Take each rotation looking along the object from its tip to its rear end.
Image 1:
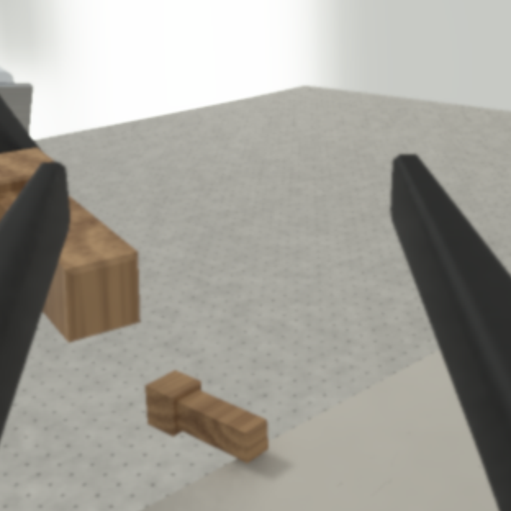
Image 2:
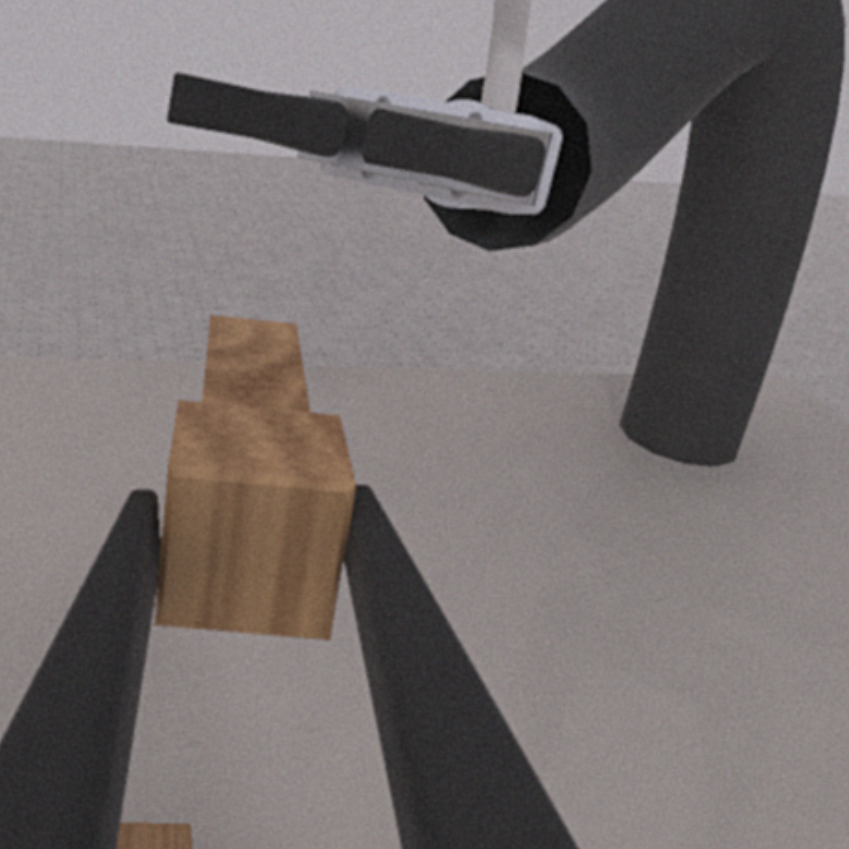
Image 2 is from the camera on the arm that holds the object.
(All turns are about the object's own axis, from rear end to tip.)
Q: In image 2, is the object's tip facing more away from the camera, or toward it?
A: Away

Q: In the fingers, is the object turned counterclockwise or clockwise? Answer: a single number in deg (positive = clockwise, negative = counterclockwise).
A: -7
